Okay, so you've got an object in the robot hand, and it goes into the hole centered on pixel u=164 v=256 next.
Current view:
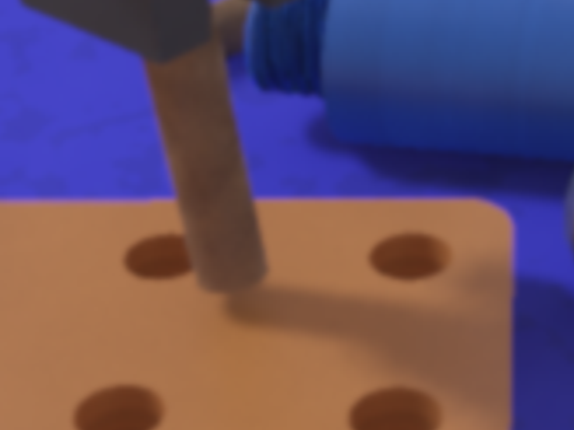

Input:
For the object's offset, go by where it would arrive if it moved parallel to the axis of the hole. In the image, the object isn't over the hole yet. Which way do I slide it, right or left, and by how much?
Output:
Left, 7.7 mm
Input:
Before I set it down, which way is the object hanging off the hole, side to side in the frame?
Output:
Right
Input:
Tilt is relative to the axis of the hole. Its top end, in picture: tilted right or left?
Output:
left
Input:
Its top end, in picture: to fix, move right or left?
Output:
right
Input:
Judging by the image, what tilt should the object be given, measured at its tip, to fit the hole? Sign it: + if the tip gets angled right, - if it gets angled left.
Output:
-5°
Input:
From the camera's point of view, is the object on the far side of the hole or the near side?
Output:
The near side
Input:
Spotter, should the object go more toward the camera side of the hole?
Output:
No
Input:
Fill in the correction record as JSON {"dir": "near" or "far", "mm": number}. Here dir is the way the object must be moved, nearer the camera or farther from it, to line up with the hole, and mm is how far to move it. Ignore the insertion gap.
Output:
{"dir": "far", "mm": 11.2}
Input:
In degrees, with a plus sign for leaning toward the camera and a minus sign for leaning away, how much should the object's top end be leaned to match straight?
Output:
+7°
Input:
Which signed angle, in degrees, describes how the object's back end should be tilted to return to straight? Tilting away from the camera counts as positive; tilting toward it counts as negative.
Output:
-7°
